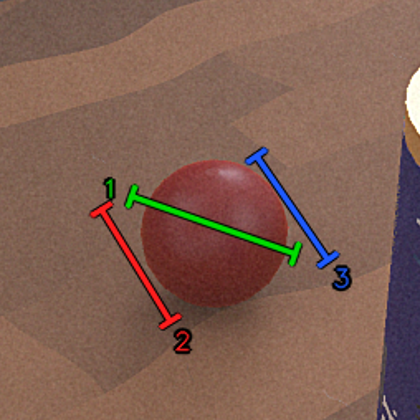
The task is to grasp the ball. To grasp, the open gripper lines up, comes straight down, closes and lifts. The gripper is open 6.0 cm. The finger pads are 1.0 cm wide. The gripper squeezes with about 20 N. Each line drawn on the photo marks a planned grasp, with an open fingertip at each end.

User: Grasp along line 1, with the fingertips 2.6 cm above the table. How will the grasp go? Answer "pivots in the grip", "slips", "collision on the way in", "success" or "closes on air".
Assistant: success
